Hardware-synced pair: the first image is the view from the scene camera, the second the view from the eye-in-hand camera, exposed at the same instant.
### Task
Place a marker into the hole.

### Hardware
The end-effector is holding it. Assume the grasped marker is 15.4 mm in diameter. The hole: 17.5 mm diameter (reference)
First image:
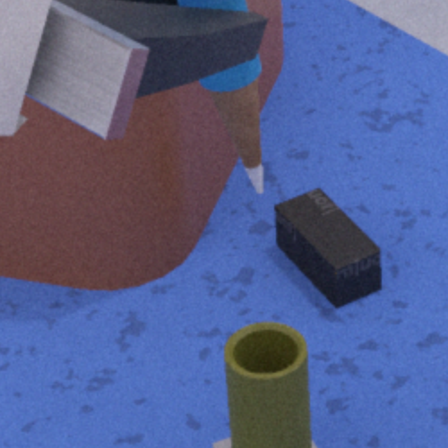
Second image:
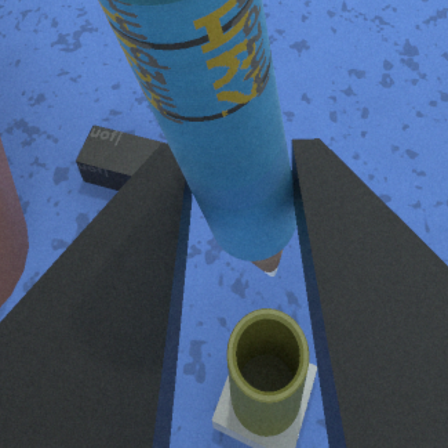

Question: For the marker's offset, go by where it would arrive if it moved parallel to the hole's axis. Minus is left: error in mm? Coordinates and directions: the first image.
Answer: 1 mm

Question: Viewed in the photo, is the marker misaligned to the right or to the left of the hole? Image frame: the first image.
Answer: Right

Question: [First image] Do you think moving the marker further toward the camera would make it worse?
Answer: No
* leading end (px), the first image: [260, 191]
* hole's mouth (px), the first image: [265, 348]
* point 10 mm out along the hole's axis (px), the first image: [263, 321]
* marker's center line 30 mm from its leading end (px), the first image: [235, 96]
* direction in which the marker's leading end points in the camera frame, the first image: [0.16, 0.77, 0.62]
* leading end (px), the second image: [272, 272]
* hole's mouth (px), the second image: [268, 352]
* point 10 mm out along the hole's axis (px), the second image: [268, 341]
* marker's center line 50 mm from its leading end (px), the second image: [244, 184]
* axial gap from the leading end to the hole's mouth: 53 mm
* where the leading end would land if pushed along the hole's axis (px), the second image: [268, 347]
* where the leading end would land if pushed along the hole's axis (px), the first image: [269, 346]
